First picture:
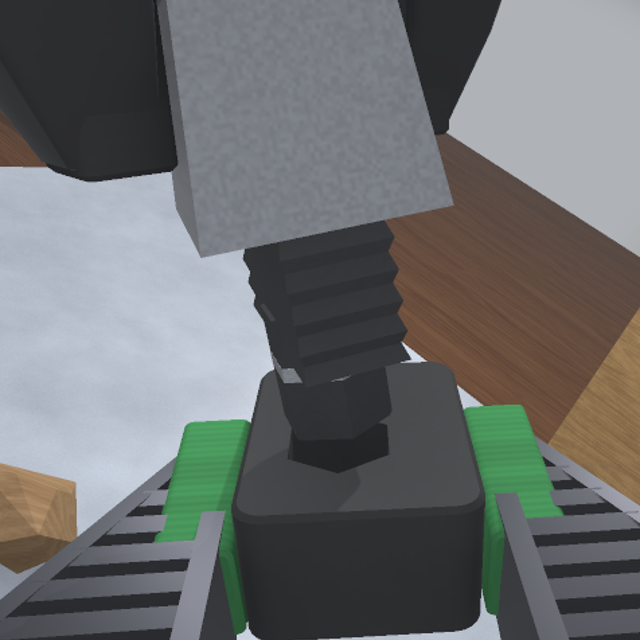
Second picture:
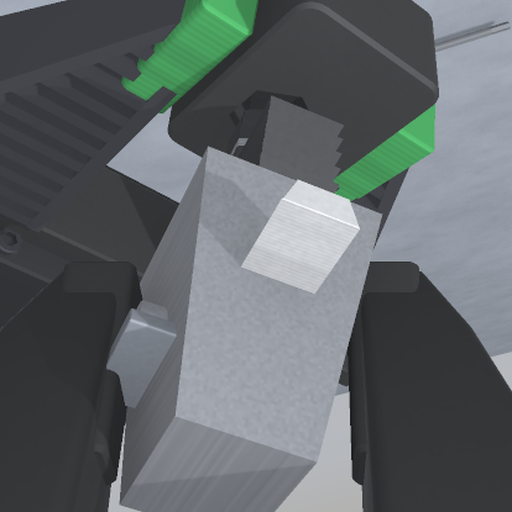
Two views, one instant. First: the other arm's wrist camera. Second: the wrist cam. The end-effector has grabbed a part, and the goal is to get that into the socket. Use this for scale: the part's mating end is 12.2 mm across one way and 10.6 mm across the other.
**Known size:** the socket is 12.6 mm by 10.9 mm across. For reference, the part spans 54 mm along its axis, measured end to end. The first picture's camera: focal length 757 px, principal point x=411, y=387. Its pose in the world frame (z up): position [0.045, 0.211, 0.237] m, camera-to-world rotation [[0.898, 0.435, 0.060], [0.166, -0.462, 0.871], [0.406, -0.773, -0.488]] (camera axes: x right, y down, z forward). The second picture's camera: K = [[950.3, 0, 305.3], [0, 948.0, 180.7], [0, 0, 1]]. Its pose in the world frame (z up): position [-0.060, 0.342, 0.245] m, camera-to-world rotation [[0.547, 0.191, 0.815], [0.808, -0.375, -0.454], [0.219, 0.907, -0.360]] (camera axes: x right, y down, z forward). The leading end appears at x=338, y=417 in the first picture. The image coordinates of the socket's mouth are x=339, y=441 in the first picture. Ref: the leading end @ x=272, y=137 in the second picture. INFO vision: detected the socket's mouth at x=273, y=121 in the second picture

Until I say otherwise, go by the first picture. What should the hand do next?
Swing the part's rear end 6.5° to the right and 4.1° nearer to the camera, pivoting on its leading end. Roll it 16.6° clockwise, as seen from its rear end. Then push it straight in.
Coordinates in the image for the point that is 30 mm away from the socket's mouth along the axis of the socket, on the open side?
x=321, y=165
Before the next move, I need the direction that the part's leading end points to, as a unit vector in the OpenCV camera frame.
[0.13, 0.90, 0.41]
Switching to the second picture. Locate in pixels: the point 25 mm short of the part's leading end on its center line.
x=250, y=267
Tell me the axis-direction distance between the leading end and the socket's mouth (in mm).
3
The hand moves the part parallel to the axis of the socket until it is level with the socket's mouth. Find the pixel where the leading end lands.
x=273, y=122
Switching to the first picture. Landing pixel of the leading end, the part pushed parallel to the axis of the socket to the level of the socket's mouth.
x=339, y=441
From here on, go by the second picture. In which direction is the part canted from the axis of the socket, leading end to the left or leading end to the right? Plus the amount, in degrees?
3.2° right
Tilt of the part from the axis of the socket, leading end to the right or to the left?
Right
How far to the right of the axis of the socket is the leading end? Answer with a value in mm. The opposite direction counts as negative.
0
